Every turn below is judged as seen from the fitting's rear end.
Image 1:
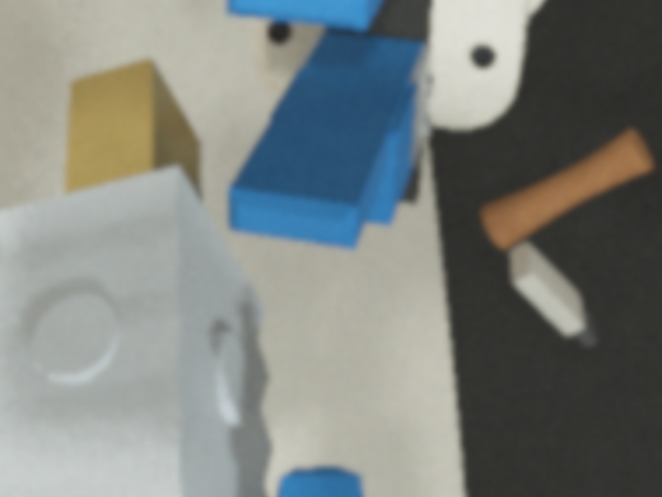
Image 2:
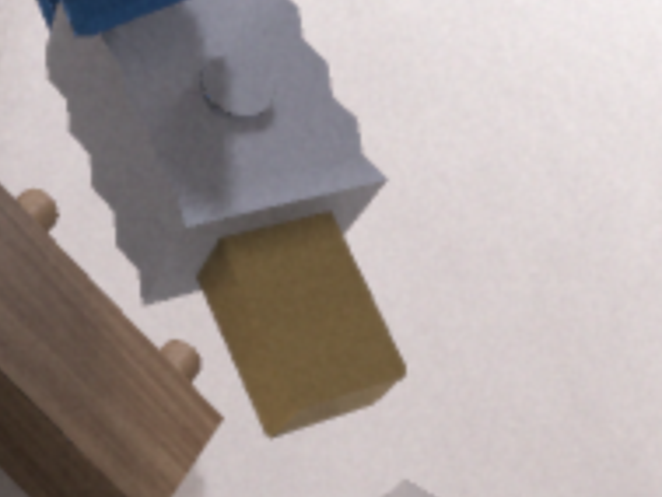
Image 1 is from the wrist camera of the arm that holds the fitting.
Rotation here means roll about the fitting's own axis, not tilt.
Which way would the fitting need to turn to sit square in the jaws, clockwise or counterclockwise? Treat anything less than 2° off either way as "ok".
clockwise
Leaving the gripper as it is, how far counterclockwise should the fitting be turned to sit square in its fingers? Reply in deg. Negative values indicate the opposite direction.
-22
